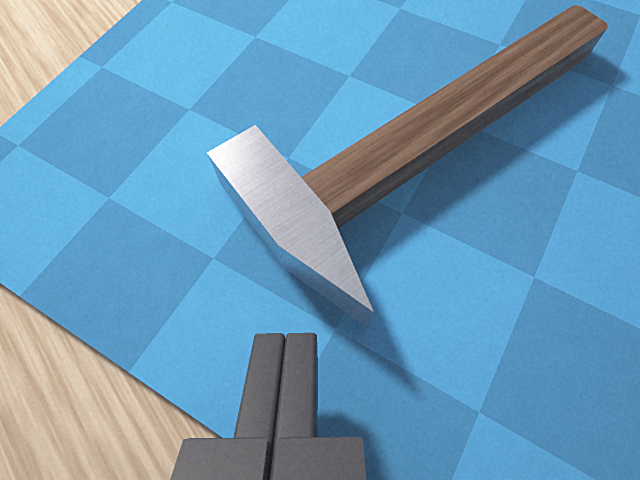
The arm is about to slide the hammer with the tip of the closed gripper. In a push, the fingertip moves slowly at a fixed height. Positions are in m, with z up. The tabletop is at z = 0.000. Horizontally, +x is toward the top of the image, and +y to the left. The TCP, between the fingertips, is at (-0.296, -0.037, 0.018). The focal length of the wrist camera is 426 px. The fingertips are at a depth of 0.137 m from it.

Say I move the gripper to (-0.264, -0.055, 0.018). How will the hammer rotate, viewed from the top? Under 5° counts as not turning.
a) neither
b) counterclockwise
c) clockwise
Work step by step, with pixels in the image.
The push goes from (287, 352) to (339, 258).
In the image, it goes mostly up.
The center of mass is at (306, 201). Projected to the push's height, it's at (306, 192).
The push's line passes right of the center of mass.
Pushing up, right of the center of mass, turns it counterclockwise.
Answer: b

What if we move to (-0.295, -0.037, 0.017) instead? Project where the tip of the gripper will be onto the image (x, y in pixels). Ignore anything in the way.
(286, 350)

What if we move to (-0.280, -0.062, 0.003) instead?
(359, 315)

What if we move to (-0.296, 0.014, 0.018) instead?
(128, 353)
